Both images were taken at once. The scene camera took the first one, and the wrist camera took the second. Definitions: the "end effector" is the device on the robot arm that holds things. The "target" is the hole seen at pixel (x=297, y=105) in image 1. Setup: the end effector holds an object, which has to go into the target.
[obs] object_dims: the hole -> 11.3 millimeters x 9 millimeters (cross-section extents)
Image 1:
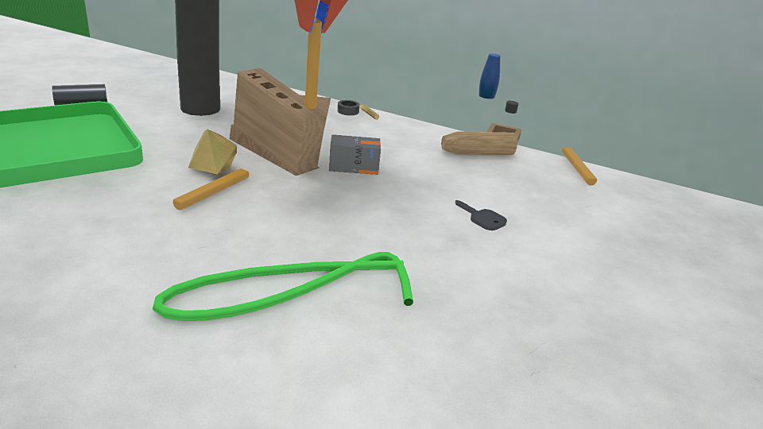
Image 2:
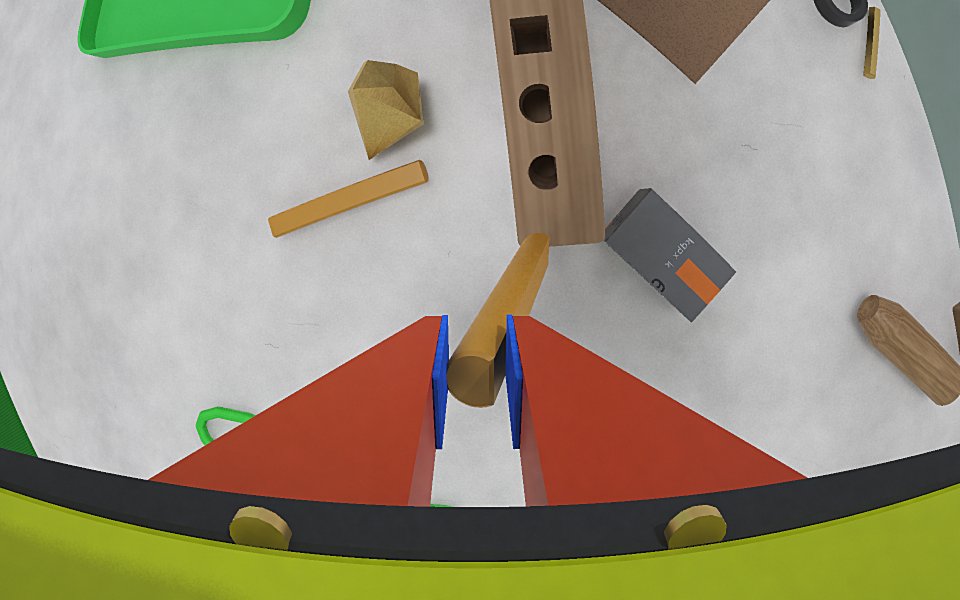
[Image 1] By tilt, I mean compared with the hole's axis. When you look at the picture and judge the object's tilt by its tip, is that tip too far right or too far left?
The tip is too far right.
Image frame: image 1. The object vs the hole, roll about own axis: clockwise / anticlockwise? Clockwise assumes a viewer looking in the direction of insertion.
Clockwise
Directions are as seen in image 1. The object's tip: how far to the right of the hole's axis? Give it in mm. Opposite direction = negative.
12.4
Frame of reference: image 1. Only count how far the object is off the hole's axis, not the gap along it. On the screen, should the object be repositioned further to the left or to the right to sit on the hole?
It should be repositioned further to the left.
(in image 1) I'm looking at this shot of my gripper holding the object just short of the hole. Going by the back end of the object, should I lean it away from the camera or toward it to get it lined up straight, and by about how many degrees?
Away from the camera, 4.8°
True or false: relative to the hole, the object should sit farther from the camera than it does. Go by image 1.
True
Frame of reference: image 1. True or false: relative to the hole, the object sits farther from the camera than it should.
False
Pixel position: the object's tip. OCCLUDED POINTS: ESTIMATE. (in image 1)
[310, 106]
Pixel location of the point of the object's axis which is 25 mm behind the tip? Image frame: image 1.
[312, 81]
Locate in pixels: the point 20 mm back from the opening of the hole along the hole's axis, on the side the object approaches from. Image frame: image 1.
[299, 86]
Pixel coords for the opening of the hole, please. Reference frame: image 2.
[546, 172]
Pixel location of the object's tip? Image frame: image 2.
[539, 249]
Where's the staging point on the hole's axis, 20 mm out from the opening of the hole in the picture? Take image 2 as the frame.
[546, 180]
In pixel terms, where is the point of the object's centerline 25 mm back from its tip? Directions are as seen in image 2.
[526, 274]
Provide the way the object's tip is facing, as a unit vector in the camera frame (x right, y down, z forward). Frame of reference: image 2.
[0.23, -0.35, 0.91]
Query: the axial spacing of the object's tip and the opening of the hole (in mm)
11.5
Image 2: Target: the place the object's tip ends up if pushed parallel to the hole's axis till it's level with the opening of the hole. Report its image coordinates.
[539, 240]
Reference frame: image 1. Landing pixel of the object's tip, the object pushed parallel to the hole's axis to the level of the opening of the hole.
[308, 117]
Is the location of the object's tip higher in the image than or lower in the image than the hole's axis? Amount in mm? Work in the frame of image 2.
22.6 mm lower
